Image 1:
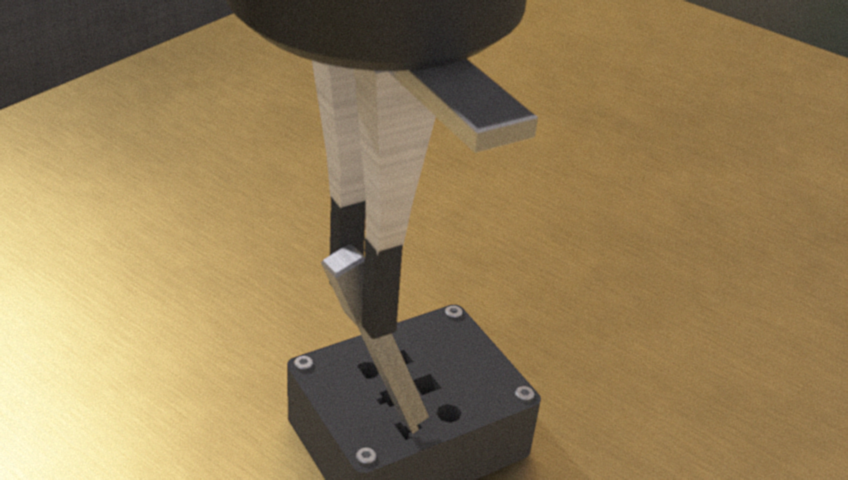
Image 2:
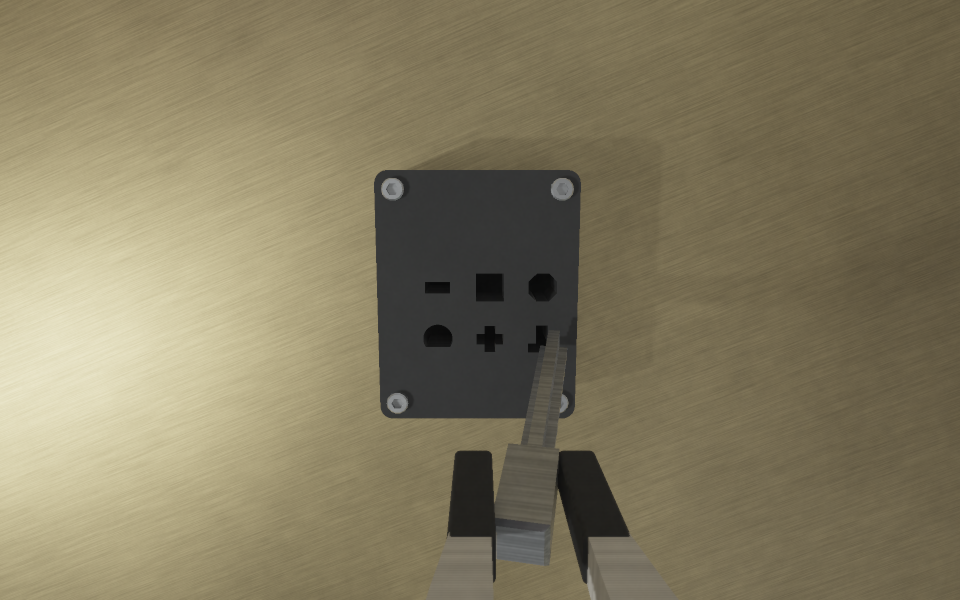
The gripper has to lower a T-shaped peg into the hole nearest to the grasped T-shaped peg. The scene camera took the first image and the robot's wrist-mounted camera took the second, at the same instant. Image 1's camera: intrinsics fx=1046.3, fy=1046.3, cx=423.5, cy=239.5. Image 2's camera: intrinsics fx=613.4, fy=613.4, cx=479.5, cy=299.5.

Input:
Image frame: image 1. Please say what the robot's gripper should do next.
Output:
Tilt the T-shaped peg's back end 22° right, pivoting on its leading end. Move the T-shaped peg 2 mm left and 2 mm away from the camera. Then push it straight in.
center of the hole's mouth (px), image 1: (410,428)
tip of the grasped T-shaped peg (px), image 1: (417,421)
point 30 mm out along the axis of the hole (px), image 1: (415,365)
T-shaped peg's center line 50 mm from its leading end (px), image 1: (368,314)
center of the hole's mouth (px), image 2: (541,339)
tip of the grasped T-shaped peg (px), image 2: (554,341)
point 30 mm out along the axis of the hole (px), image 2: (553,366)
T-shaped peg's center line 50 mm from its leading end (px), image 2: (534,460)
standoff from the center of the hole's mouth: 6 mm
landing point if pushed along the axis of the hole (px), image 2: (551,336)
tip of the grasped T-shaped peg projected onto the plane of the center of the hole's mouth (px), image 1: (416,433)
